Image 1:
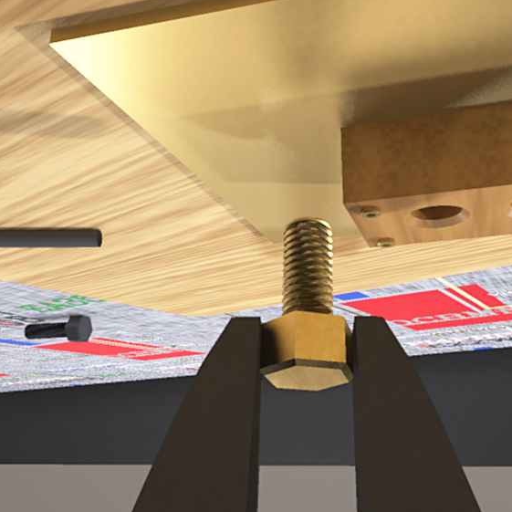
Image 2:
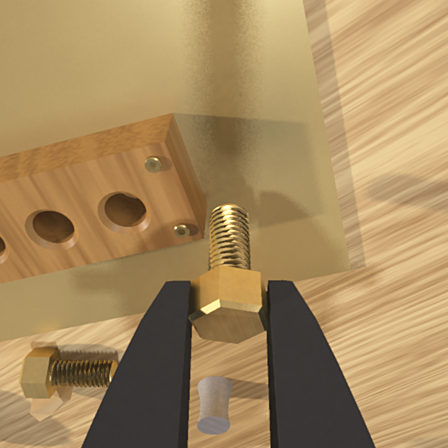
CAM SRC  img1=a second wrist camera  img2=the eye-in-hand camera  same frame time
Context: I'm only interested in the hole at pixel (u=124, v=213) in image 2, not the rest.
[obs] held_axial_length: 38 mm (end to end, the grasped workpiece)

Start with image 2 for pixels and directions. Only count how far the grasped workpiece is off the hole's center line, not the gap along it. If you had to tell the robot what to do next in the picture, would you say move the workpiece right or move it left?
I'd say move it left.
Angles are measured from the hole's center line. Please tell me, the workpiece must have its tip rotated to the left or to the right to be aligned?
To the right.
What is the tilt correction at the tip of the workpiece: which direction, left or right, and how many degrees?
Right, 3°
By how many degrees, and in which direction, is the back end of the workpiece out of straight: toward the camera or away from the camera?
11°, away from the camera
